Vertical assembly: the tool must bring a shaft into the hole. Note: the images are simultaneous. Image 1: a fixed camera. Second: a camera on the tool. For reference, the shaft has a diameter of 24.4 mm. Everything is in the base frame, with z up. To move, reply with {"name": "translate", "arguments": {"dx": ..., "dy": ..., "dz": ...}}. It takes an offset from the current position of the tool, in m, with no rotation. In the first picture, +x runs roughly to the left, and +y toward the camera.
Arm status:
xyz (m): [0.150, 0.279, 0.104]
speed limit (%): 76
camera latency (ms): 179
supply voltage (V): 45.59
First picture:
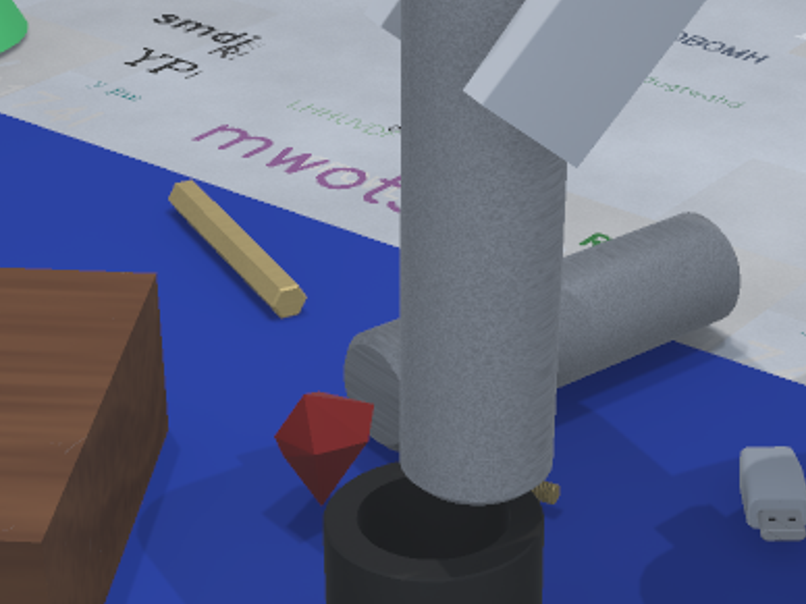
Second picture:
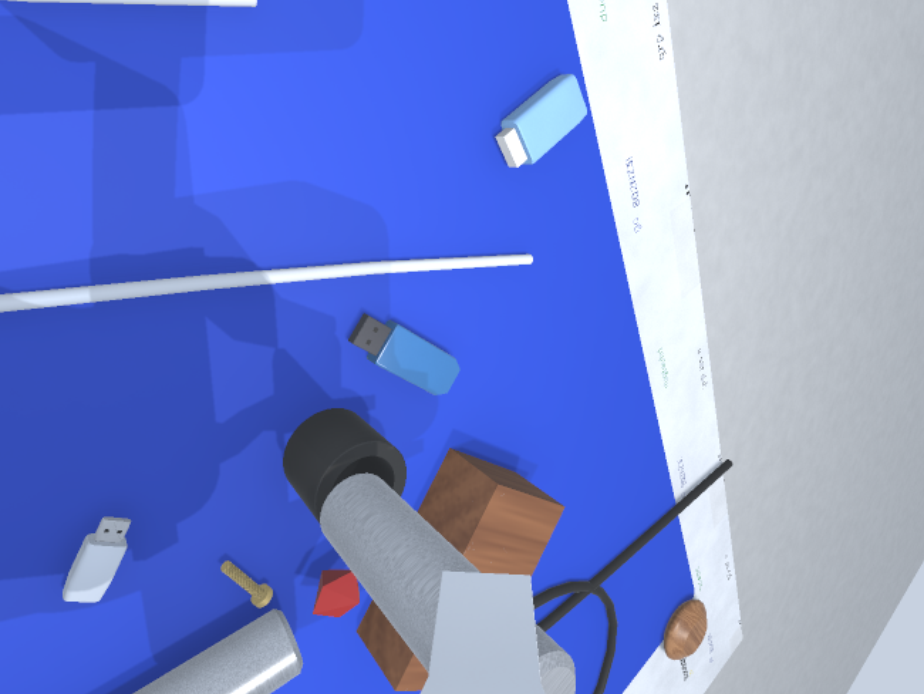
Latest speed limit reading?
76%
